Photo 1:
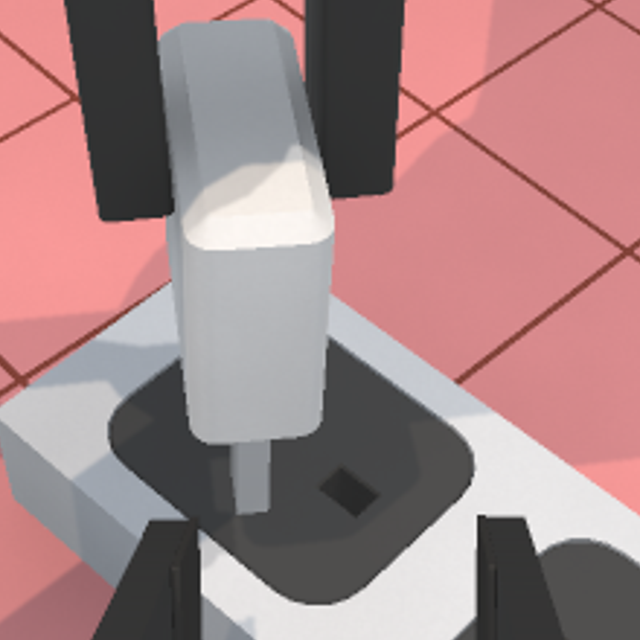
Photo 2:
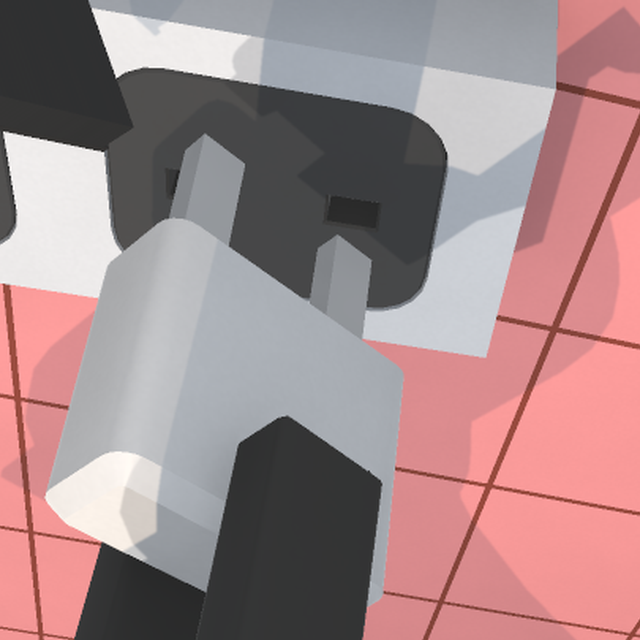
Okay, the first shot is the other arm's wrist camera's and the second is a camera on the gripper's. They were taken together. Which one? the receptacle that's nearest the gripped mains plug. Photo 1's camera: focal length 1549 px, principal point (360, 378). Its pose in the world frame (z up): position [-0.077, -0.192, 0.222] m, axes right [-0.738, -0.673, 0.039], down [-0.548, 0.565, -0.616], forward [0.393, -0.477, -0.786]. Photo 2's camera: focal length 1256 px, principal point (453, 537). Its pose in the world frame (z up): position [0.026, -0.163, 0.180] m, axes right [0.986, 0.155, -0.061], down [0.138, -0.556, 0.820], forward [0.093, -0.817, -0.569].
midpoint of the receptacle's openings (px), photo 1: (290, 445)
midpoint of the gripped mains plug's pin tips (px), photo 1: (239, 430)
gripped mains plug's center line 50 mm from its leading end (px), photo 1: (241, 145)
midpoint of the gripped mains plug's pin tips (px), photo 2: (283, 205)
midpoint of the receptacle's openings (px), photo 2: (273, 200)
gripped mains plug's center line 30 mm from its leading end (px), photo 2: (251, 386)
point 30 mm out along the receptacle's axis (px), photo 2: (239, 360)
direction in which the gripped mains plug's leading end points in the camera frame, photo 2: [0.05, -0.85, 0.52]
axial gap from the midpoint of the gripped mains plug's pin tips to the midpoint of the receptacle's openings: 9.0 mm
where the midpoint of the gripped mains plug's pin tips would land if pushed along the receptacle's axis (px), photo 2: (292, 159)
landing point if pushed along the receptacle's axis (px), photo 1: (241, 468)
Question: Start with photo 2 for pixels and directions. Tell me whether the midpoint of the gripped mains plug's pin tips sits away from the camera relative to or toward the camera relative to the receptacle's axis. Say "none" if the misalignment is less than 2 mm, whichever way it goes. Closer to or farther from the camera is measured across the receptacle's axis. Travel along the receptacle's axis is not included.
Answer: toward
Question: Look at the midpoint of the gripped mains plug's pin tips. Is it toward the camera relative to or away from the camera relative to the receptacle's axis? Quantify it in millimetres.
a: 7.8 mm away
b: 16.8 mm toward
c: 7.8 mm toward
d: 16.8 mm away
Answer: c
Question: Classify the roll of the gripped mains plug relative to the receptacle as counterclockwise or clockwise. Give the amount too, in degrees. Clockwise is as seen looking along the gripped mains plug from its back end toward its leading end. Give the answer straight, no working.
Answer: clockwise, 38°
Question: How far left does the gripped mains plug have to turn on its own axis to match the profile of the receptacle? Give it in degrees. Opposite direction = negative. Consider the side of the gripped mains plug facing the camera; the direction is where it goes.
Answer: 38
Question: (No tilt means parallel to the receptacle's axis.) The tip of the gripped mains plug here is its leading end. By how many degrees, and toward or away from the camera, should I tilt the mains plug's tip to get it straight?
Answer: 3 degrees, away from the camera.
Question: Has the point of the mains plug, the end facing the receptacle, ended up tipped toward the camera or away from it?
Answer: Toward the camera
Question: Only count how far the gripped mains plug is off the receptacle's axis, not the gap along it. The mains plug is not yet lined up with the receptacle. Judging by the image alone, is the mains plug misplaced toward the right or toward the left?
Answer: Toward the right
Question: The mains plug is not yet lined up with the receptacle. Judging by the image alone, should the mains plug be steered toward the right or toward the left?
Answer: Toward the left
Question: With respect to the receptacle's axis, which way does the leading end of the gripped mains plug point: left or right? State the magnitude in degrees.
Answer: left, 1°
